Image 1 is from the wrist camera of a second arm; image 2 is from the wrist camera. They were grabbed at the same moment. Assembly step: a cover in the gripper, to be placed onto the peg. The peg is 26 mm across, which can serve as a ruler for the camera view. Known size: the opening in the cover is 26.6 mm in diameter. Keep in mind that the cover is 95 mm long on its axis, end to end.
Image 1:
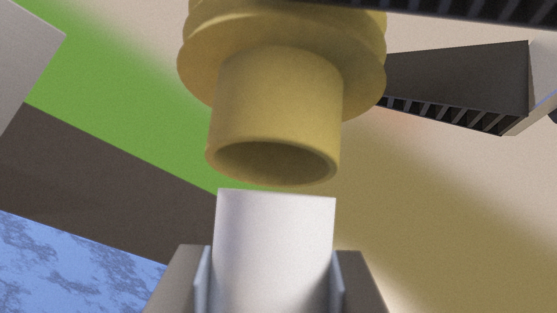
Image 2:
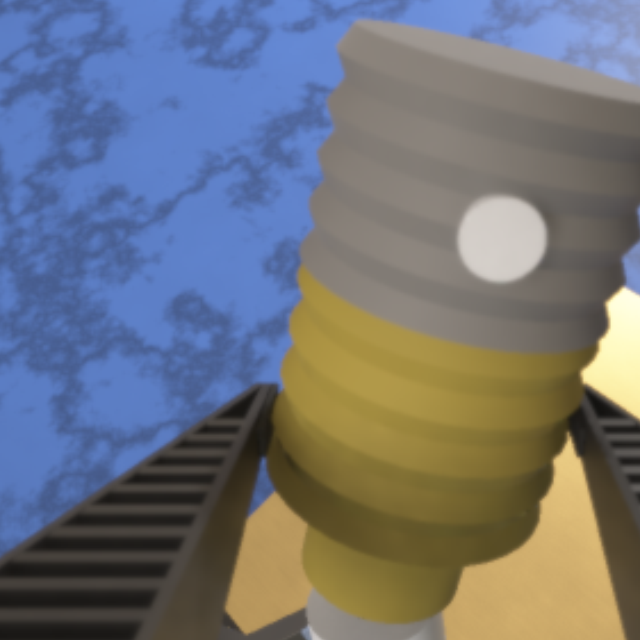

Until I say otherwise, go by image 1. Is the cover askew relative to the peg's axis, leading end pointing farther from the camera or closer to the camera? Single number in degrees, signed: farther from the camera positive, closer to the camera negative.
-19
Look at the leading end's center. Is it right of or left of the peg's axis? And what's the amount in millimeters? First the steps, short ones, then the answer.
Leading end at (271, 165), peg at (276, 193)
Gap along the axis ≈ 6.1 mm
Pushed straight on, it lands at (269, 192)
Its miss has a component of 7.9 px left
Scale that way ≈ 4.45 px/mm
Offset = 7.9 / 4.45 = 1.8 mm
So: left, 1.8 mm
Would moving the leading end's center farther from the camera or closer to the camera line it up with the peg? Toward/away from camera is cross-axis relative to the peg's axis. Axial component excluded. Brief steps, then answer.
Image 1: leading end at (271, 165), peg at (276, 193)
Image 2: leading end at (380, 565), peg at (373, 598)
Let g be the gap along the axis, d the offset away from image 1's camera, and s the offset to the right in image 1
s ≈ -1.8 mm
In image 1 it looks 6.1 mm out along the axis: 1.0 g + 0.02 d = 6.1
In image 2 it looks 2.5 mm across the axis (right is positive): 1.0 d = 2.5
Solving: g = 6.0 mm, d = 2.5 mm
So: closer
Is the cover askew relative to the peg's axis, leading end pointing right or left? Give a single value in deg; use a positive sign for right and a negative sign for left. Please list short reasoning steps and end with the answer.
Leading end at (271, 165)
30 mm back along its center line: (283, 55)
If it were straight, that would be at (282, 36)
The difference has a component of 2.5 px right
At about 4.15 px/mm, that's 2.5 / 4.15 = 0.6 mm
Its back end leans asin(0.6 / 30) = 1° that way, so its leading end points left
So: -1
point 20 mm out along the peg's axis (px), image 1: (284, 104)
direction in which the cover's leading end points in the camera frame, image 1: [-0.10, 0.92, -0.38]
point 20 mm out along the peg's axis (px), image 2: (358, 515)
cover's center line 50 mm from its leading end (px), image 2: (442, 332)
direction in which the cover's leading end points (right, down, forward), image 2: [-0.23, 0.89, 0.40]
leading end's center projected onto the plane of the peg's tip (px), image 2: (384, 589)
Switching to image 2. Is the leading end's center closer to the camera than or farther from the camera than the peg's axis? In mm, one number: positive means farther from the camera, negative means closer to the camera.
1.8
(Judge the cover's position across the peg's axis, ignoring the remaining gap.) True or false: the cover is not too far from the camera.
False
